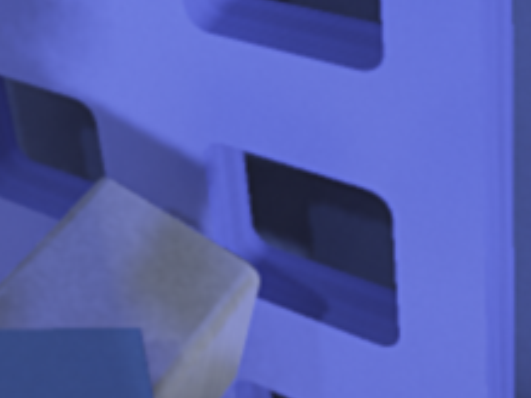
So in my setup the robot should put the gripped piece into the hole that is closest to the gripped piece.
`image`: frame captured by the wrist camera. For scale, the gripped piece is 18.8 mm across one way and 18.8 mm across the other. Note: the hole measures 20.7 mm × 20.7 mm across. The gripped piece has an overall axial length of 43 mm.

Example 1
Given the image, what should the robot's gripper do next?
Twist the gripped piece 16 degrees anticlockwise, as seen from its rear end. Shift the gripped piece 8.2 mm to the right and 4.5 mm nearer to the camera. Then guide it straight in.

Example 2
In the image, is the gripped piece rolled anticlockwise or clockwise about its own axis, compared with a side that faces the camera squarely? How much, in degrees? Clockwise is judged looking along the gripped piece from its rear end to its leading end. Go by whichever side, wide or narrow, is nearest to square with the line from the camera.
17 degrees anticlockwise

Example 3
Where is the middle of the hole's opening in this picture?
(299, 243)

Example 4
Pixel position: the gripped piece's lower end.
(171, 273)

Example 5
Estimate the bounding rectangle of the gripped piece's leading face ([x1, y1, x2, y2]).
[97, 176, 257, 370]

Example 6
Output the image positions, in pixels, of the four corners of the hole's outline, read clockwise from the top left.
(201, 136), (392, 196), (401, 354), (220, 283)

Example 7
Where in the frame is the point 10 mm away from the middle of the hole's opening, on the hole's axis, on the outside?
(254, 306)

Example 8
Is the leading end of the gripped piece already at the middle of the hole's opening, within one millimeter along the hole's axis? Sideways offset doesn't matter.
no

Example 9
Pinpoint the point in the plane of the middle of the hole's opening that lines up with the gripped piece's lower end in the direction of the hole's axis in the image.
(219, 213)

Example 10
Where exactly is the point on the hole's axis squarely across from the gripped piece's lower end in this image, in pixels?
(253, 308)
